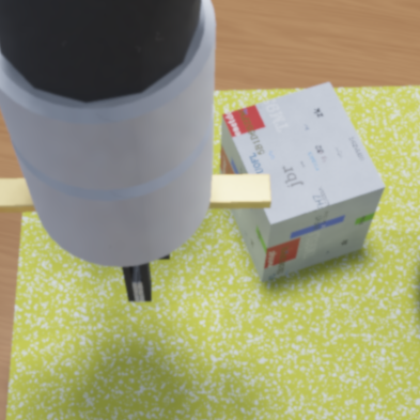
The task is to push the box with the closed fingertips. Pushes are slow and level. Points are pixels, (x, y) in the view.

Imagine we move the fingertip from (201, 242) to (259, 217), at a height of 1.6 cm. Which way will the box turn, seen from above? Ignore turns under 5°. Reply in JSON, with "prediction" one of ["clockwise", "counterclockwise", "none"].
{"prediction": "none"}
